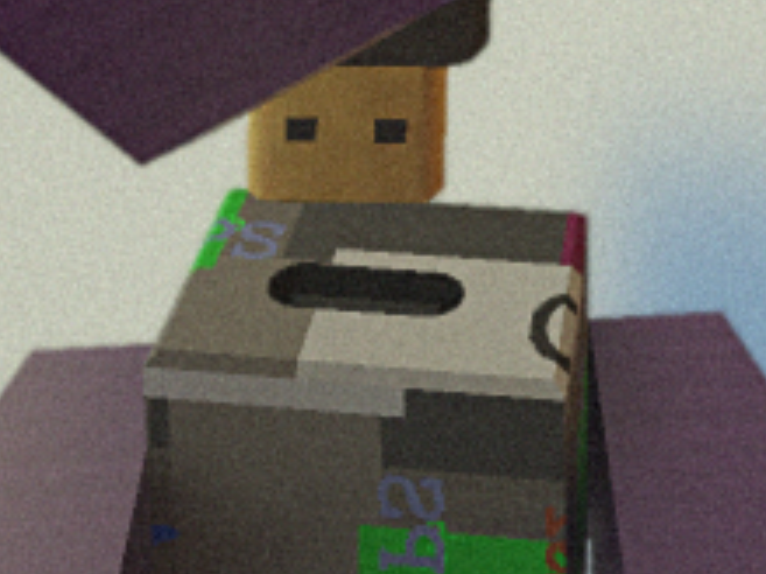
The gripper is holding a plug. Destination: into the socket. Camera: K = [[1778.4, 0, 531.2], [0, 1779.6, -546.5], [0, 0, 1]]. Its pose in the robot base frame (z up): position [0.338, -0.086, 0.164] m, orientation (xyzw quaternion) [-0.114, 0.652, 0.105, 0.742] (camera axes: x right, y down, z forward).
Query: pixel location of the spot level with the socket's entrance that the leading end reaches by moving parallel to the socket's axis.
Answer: [349, 350]
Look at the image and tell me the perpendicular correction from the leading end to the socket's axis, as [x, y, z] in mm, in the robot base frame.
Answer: [4.1, 0.5, 0.2]
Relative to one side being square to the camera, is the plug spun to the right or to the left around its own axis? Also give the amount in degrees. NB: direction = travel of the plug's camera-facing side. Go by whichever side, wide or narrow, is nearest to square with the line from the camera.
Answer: 3.2 degrees left
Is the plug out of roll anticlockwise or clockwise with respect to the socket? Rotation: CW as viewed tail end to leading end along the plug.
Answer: anticlockwise
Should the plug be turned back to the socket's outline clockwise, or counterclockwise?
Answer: clockwise
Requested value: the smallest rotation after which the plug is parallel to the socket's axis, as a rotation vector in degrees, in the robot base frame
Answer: [-1, 0, -3]
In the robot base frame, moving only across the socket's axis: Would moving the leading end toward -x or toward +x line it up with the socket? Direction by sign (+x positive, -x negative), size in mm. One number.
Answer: 4
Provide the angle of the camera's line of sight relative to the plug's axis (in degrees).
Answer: 60.1
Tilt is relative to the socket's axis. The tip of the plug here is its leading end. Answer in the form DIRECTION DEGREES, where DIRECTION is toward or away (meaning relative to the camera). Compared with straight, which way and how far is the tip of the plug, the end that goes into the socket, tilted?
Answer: toward 2.7
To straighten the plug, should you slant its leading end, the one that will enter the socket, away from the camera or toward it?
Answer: away
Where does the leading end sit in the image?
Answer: [346, 189]
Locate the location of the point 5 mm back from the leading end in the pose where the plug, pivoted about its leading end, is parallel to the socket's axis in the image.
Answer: [344, 79]
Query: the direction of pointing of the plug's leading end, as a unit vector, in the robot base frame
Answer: [-0.19, 0.98, 0.02]
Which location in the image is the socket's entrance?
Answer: [366, 289]
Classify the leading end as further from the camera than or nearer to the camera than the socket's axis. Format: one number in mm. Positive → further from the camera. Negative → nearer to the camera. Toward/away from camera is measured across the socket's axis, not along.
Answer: -4
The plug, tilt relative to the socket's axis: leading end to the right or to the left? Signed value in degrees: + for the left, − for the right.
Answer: 2.1
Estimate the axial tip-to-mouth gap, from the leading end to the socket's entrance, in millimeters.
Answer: 8
